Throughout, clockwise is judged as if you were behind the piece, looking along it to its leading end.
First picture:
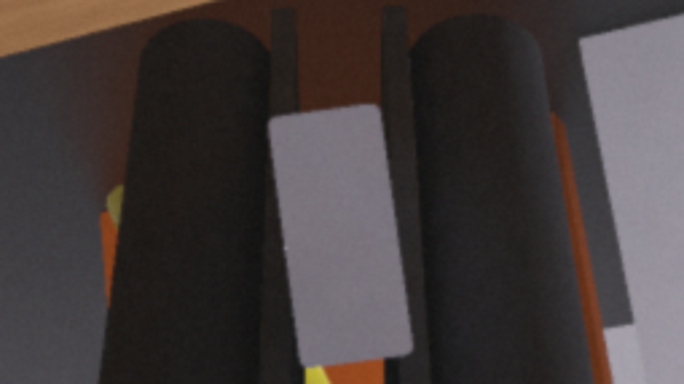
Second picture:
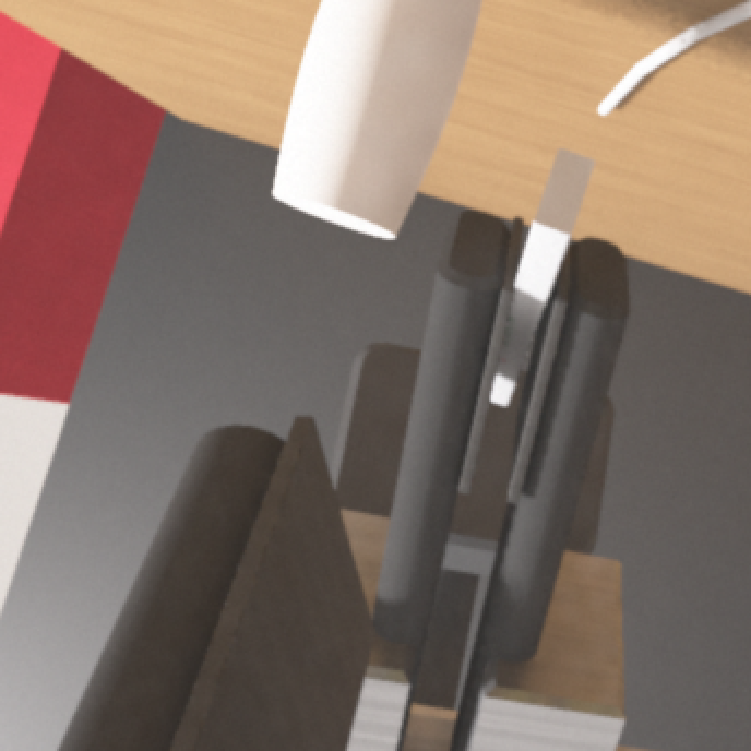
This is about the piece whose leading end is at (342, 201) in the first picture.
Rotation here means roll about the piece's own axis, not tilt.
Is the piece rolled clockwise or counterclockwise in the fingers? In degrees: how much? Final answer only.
Counterclockwise, 7°
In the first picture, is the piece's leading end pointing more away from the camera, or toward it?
Away
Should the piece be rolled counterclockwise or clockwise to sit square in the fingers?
Clockwise
